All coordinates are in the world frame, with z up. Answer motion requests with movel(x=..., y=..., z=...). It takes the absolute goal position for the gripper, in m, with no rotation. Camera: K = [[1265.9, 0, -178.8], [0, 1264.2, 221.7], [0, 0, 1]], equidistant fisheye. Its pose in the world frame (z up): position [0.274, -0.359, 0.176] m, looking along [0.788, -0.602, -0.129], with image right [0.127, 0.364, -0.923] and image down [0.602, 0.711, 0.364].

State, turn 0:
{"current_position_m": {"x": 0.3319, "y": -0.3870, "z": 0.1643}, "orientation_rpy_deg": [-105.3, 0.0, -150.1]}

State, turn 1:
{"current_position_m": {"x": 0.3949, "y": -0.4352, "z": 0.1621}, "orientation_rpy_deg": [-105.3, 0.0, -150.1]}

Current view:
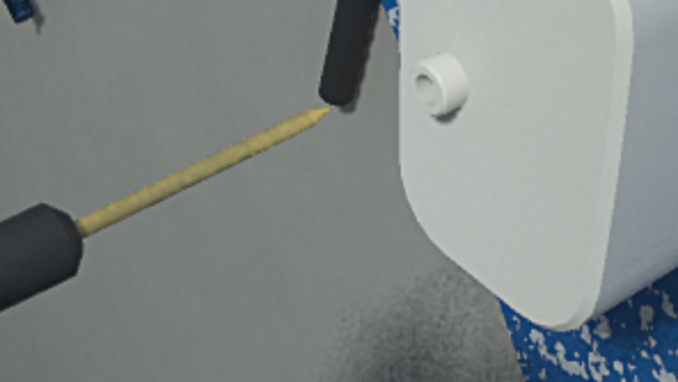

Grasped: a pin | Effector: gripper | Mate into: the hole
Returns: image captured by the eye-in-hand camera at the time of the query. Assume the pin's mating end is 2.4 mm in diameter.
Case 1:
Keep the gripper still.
movel(x=0.3949, y=-0.4352, z=0.1621)
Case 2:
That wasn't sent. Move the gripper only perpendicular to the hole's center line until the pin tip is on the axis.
movel(x=0.3948, y=-0.4318, z=0.1621)
